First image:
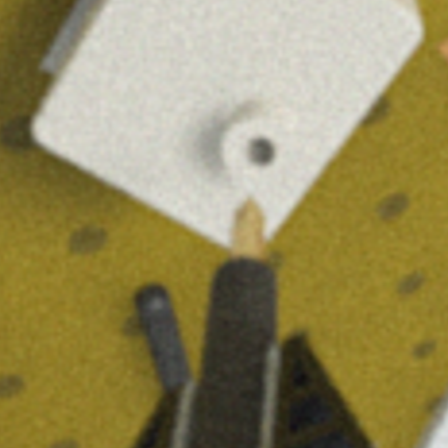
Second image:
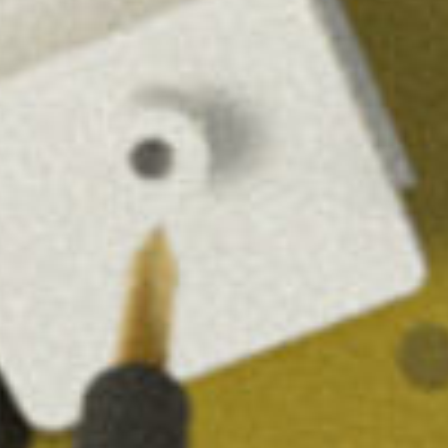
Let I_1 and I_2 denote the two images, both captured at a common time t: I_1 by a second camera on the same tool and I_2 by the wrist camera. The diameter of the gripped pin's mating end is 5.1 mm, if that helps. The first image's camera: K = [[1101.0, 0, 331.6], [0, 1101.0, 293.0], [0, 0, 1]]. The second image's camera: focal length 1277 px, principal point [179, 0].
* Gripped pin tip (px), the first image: [250, 197]
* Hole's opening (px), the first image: [260, 152]
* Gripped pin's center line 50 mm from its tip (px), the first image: [238, 379]
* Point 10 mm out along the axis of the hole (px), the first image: [257, 181]
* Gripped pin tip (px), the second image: [158, 227]
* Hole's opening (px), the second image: [152, 159]
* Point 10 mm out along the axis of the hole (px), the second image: [151, 199]
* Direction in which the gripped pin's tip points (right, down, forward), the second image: [0.05, -0.36, 0.93]
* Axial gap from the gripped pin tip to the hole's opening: 15.2 mm
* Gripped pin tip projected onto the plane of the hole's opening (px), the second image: [159, 164]
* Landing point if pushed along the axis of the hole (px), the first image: [254, 151]
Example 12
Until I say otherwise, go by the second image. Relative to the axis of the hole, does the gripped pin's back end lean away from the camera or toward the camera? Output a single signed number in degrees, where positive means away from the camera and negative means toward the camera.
4
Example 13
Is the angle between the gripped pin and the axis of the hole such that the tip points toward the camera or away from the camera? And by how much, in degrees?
Toward, 4°
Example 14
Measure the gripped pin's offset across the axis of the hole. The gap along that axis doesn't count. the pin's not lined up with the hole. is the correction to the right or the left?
to the left
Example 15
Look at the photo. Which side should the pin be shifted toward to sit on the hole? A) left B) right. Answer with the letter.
A
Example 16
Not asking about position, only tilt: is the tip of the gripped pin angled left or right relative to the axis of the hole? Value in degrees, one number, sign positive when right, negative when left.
3
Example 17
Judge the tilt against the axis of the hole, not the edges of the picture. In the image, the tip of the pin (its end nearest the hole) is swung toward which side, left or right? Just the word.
right
